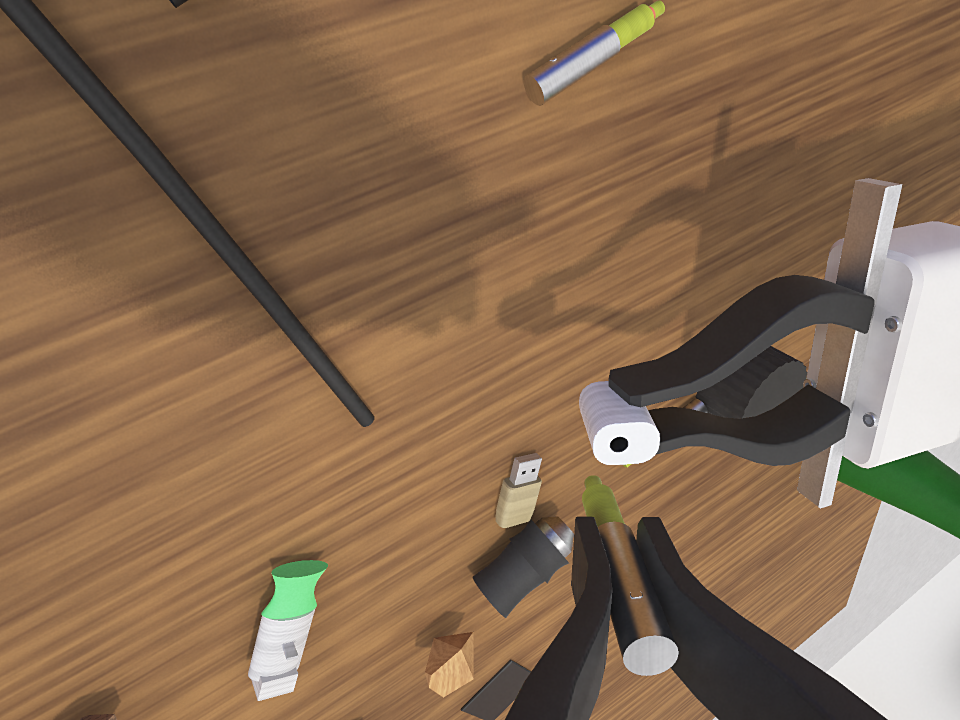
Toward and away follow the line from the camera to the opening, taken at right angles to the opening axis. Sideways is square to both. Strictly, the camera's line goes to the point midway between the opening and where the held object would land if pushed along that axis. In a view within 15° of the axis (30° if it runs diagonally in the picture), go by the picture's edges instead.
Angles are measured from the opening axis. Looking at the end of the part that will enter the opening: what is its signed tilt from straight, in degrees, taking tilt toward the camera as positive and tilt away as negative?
-2°
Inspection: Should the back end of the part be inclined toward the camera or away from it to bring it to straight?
The back end should be inclined 2° away from the camera.
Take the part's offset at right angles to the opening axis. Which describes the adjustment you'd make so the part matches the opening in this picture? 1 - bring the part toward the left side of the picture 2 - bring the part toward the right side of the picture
2
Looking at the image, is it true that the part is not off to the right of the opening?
Yes
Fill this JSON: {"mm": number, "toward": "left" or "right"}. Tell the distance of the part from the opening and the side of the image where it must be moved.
{"mm": 9.6, "toward": "right"}
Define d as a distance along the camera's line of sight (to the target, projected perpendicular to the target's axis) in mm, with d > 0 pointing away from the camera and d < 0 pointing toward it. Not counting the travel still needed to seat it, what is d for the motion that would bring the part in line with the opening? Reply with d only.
5.2
